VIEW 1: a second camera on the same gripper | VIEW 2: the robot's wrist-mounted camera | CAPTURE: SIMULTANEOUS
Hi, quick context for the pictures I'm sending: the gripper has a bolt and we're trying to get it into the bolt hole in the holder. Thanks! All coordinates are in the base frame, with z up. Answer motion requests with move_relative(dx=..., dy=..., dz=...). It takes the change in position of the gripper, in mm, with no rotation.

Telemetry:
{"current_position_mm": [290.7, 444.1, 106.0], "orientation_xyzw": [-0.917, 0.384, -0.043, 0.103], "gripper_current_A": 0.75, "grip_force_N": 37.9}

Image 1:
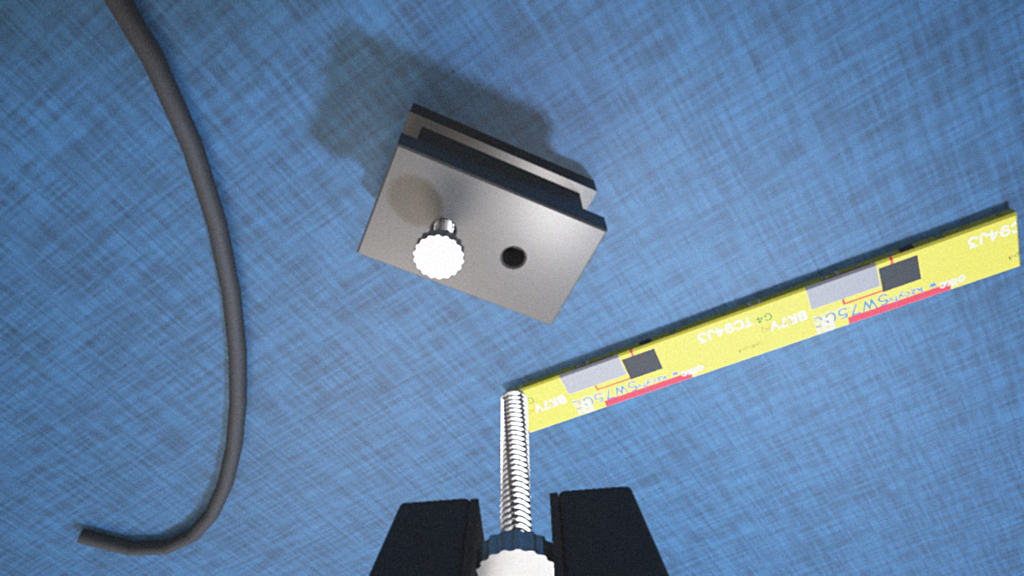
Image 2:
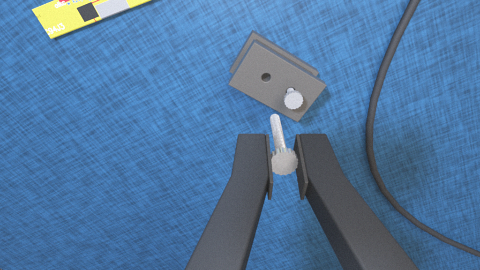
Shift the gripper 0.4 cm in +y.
move_relative(dx=0.0, dy=4.0, dz=0.0)
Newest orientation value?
[-0.917, 0.384, -0.043, 0.103]
